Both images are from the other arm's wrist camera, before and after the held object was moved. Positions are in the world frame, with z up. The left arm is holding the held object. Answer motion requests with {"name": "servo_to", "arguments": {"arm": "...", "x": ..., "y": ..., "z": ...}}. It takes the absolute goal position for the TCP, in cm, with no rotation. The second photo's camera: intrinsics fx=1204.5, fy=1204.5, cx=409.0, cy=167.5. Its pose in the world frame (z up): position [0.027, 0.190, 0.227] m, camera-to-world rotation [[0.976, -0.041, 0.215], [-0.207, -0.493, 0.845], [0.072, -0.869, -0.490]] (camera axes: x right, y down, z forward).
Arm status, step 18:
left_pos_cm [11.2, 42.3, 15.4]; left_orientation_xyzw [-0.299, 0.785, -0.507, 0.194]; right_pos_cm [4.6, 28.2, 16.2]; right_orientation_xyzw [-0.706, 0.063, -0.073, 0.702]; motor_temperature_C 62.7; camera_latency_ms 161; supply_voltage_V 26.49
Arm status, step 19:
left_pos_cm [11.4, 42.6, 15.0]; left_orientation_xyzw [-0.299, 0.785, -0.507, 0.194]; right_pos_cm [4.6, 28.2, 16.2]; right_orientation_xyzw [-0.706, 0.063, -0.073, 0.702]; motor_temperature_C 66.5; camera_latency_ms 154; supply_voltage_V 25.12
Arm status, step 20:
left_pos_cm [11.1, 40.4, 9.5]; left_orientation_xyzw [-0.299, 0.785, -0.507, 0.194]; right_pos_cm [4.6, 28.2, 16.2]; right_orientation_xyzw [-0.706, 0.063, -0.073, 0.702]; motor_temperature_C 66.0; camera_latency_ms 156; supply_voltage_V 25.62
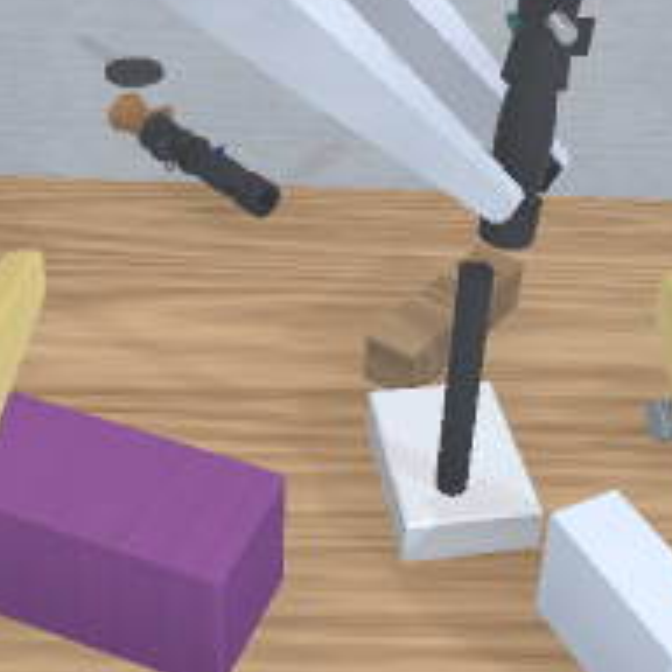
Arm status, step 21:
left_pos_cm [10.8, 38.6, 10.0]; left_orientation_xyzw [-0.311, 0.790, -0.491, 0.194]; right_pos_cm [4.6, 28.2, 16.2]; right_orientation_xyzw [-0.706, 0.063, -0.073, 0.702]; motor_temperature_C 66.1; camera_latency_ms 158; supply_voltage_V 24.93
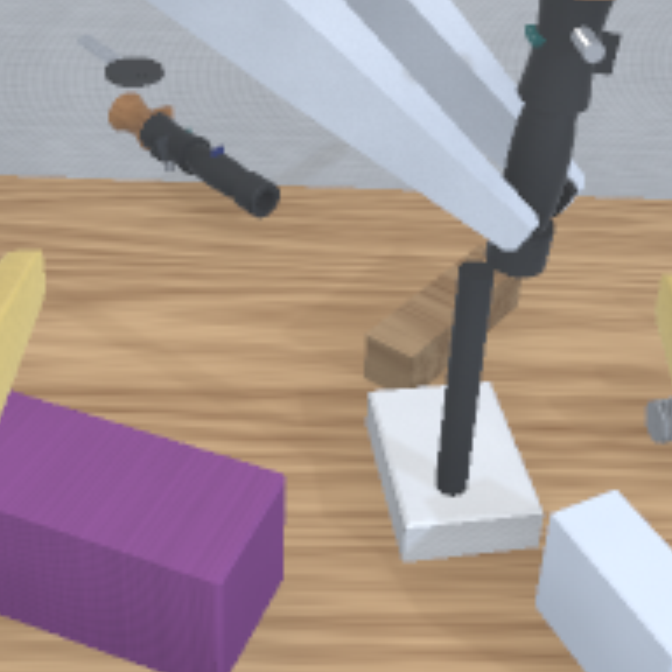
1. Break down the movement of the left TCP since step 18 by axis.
[-0.4, -3.7, -5.4]

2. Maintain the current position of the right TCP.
{"name": "servo_to", "arguments": {"arm": "right", "x": 4.6, "y": 28.2, "z": 16.2}}
